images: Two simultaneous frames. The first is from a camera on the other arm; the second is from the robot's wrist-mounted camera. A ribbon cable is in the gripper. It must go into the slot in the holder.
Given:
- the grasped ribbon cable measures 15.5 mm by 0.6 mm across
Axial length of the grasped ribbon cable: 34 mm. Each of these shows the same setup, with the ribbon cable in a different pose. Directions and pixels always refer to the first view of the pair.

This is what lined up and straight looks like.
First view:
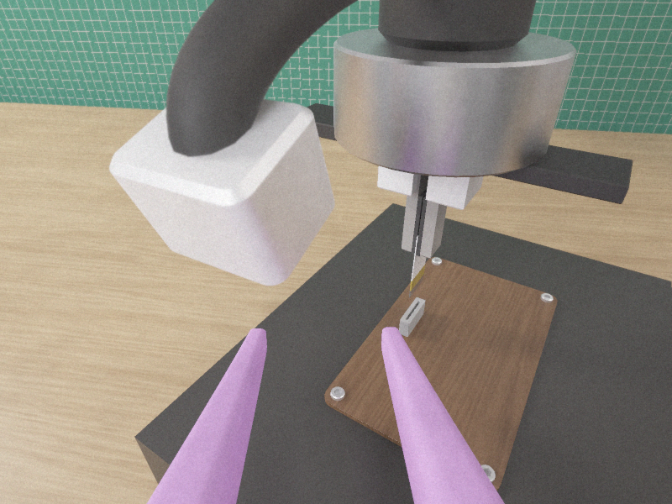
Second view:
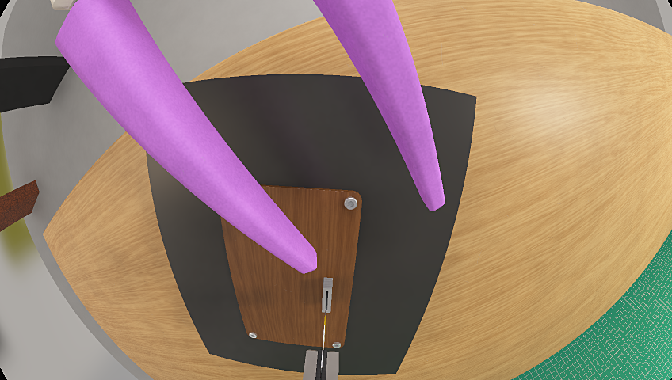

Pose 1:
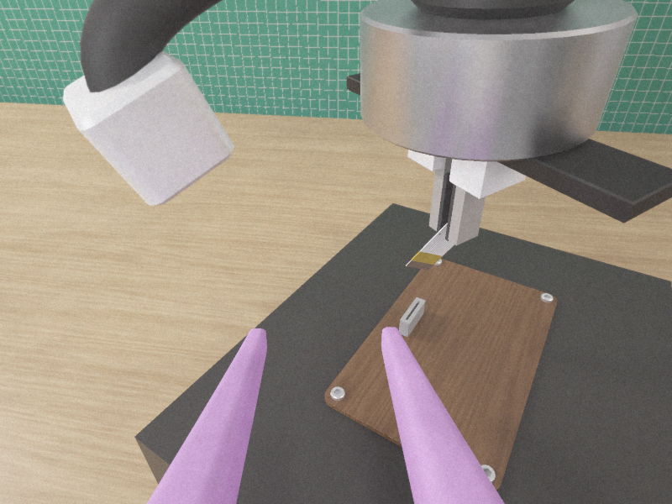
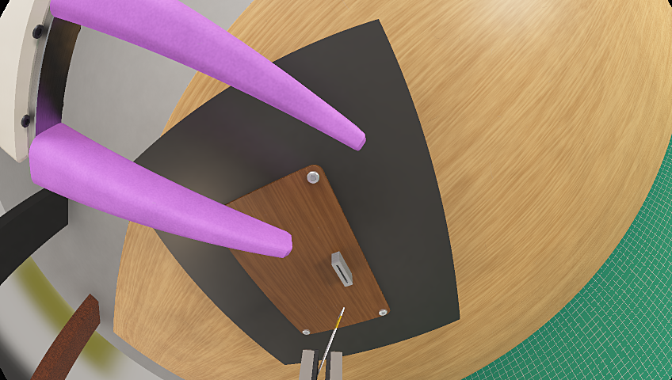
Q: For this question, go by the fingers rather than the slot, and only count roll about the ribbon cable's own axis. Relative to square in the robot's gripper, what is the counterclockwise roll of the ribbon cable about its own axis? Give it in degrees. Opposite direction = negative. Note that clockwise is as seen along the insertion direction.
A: -3
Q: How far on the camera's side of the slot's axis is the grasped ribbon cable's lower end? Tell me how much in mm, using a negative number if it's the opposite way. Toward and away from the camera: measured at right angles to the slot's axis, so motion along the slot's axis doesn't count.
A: 2.4
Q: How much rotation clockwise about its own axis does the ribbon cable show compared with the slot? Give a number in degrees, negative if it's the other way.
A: 33
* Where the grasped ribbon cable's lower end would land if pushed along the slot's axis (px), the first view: (411, 312)
